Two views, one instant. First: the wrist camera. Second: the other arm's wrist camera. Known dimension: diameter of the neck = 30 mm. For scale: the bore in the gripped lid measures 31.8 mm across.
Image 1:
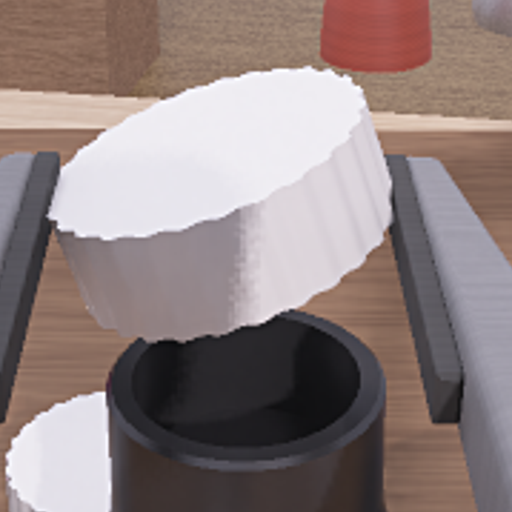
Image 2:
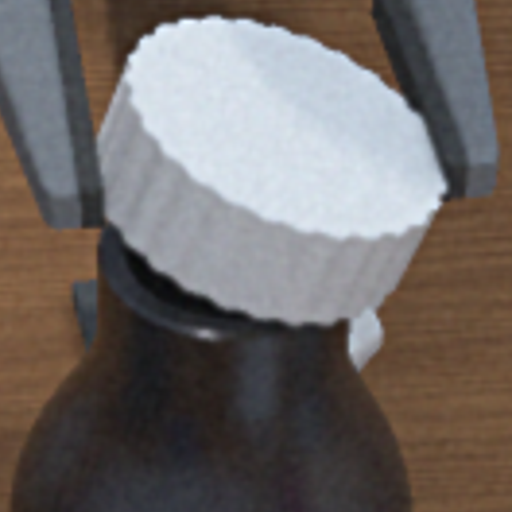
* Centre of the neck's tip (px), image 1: [245, 375]
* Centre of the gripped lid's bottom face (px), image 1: [239, 239]
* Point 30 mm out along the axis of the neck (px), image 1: [242, 115]
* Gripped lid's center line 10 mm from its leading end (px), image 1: [209, 161]
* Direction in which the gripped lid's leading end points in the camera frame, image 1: [0.31, 0.89, 0.33]
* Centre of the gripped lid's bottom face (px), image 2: [249, 208]
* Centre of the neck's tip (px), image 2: [229, 245]
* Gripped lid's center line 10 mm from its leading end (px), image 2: [282, 137]
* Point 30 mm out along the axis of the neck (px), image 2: [242, 31]
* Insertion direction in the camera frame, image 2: [-0.09, 0.72, 0.69]
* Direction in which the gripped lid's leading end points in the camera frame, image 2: [-0.38, 0.71, 0.59]
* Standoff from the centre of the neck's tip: 12.1 mm
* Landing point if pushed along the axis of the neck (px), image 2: [243, 290]
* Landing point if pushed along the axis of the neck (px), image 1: [240, 335]
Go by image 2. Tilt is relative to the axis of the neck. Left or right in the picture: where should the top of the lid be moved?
Left
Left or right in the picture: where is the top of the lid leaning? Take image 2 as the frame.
Right
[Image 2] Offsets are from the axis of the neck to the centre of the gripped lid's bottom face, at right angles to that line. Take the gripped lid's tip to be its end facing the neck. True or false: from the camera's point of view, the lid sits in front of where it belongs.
True
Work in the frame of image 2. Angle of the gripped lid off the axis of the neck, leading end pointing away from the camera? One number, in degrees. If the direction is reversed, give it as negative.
-4.0
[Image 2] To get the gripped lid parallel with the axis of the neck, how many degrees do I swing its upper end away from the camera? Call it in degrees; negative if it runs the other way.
-4.0
